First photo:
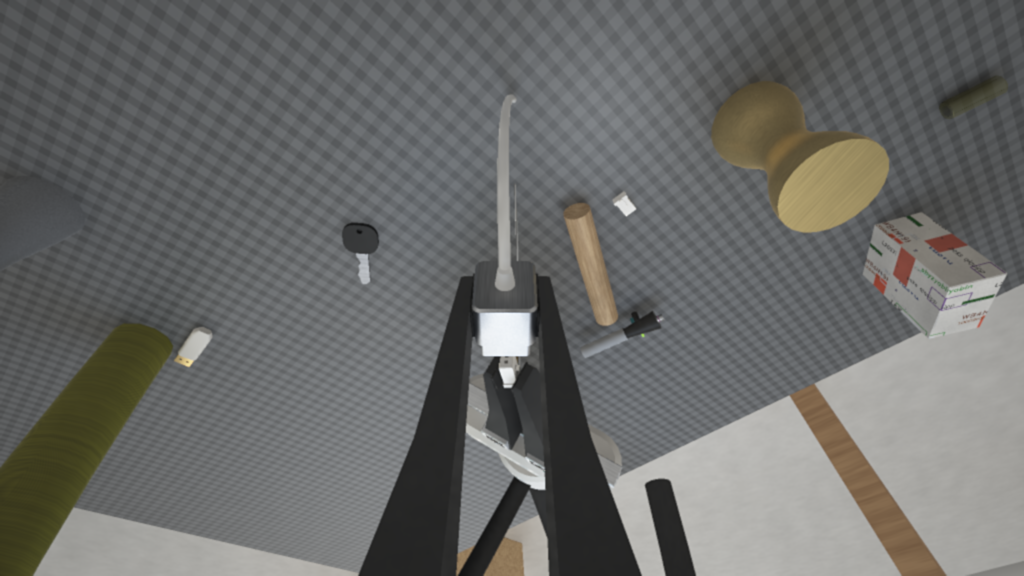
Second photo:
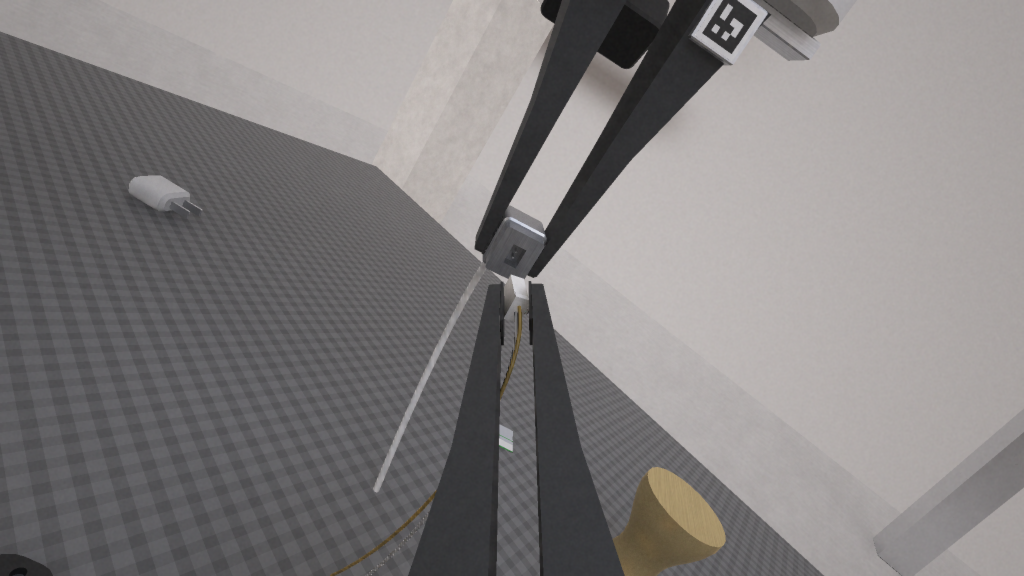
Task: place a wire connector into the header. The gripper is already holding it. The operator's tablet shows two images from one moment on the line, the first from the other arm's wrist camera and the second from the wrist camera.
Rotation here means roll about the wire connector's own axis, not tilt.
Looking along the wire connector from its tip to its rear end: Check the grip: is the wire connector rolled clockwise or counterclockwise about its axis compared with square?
counterclockwise

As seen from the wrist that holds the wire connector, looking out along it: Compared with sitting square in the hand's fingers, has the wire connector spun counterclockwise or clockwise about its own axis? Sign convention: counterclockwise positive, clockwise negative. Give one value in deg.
-27

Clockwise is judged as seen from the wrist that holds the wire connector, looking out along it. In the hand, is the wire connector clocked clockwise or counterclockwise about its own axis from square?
clockwise
